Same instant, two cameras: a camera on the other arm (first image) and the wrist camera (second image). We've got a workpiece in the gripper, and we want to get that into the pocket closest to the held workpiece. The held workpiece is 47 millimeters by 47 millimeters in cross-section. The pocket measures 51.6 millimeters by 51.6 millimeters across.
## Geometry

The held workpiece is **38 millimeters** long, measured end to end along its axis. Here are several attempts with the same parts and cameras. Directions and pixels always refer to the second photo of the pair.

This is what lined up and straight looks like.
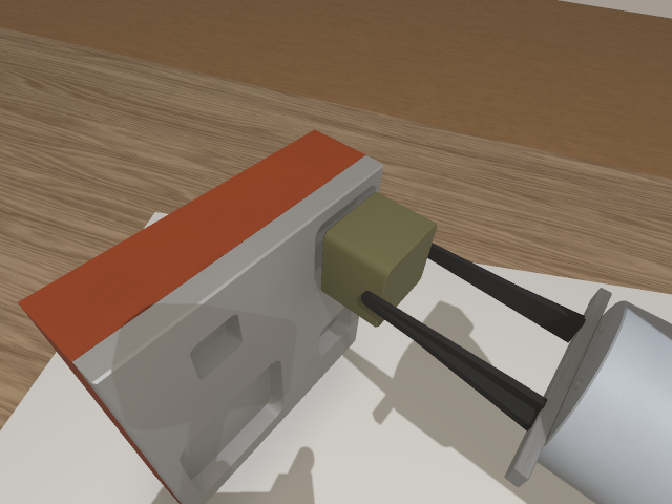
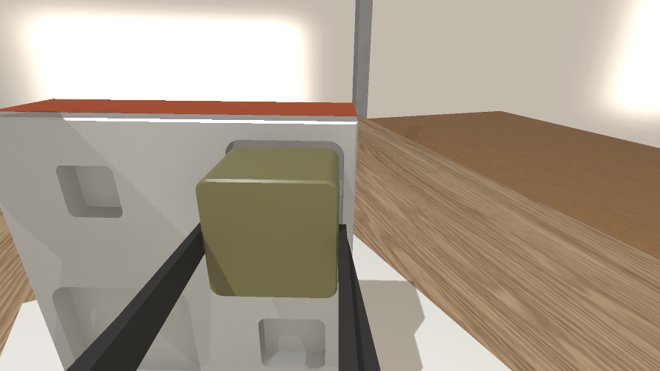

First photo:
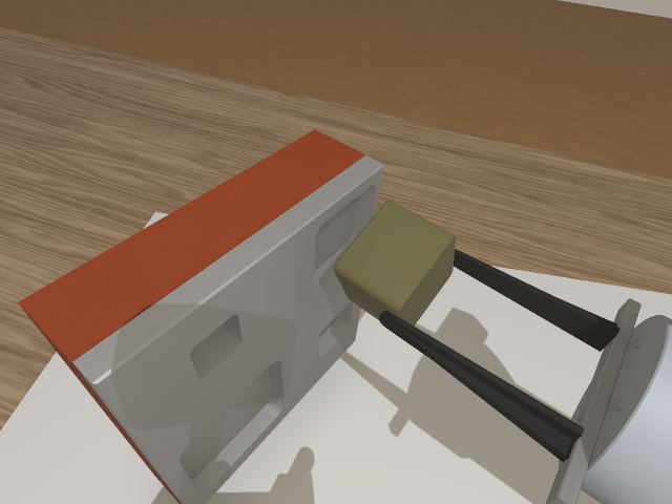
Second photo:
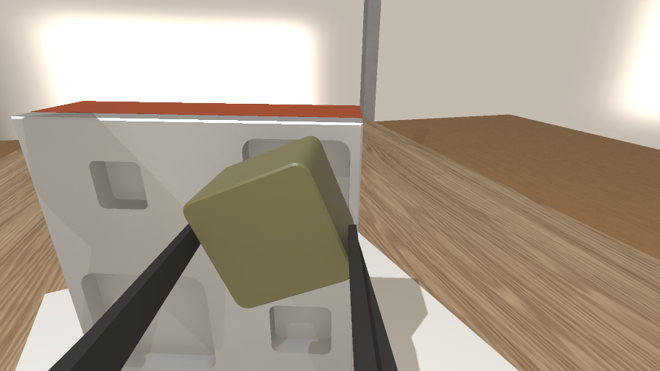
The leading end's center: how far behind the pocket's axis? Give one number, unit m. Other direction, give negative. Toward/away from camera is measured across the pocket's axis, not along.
-0.0020
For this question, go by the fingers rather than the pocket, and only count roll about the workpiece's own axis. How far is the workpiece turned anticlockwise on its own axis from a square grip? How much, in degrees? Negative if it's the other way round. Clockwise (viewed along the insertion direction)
23
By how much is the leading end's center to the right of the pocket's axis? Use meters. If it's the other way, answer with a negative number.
-0.0022
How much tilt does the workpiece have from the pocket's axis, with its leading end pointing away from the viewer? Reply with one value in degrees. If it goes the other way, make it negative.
0
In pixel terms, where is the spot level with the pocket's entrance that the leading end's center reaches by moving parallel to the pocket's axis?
(294, 185)
